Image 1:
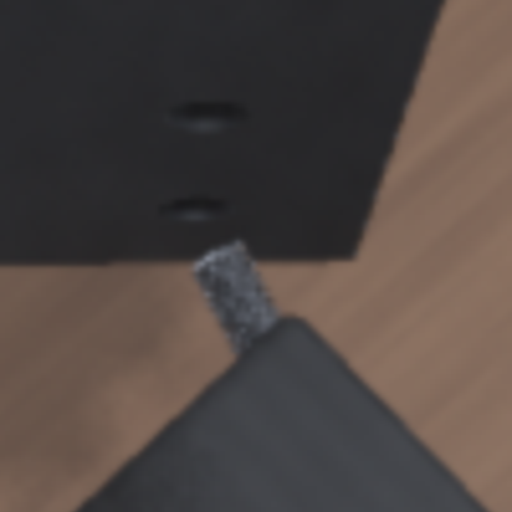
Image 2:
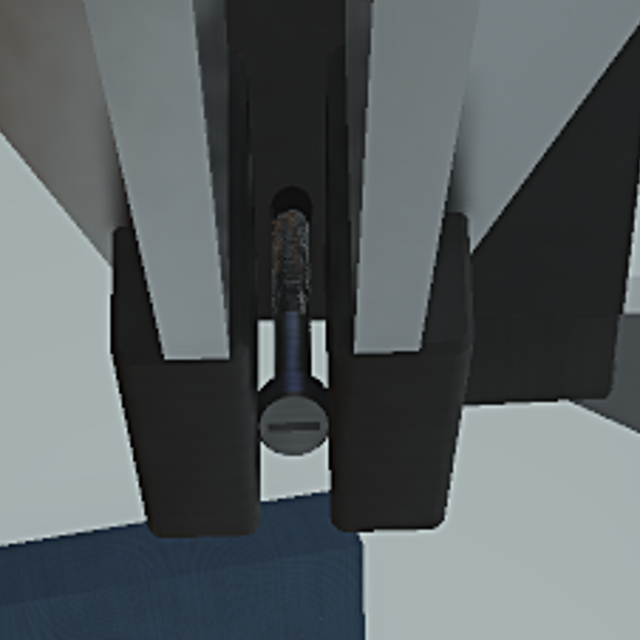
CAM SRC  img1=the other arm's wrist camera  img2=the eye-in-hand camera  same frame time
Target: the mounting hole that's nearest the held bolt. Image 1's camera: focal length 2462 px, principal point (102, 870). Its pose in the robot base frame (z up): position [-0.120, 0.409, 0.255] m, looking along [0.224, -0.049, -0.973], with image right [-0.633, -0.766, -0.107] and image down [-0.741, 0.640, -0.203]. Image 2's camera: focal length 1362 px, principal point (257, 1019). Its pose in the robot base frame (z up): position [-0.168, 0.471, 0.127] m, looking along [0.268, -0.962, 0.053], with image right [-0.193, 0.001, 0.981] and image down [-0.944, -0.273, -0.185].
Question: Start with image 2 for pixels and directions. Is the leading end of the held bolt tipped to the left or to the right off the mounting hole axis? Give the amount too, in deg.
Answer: 1° left
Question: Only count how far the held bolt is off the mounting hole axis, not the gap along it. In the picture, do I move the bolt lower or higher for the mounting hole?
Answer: Move it higher in the picture.
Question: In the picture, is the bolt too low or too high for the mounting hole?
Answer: It's too low in the picture.
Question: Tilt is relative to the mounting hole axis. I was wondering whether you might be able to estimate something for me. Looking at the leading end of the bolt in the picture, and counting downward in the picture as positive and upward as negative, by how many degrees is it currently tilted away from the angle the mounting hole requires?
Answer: -26°
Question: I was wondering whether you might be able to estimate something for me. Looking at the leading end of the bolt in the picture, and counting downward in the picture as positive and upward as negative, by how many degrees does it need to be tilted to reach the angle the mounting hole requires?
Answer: +26°
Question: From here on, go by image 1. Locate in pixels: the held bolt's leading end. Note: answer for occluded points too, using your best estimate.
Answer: (217, 258)
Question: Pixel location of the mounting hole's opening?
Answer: (197, 209)
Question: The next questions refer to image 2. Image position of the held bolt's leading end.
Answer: (290, 226)
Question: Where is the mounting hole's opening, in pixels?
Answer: (291, 211)
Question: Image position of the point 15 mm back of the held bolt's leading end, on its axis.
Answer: (292, 341)
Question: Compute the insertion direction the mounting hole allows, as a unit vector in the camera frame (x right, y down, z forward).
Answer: [0.02, -0.57, 0.82]
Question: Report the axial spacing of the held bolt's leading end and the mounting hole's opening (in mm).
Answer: 2.3
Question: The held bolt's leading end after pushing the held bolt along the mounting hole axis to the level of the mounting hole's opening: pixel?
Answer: (290, 224)
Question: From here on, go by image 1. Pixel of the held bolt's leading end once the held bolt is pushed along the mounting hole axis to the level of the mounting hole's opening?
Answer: (217, 210)
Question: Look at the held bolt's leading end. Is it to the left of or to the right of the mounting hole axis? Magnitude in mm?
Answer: 0.9 mm right
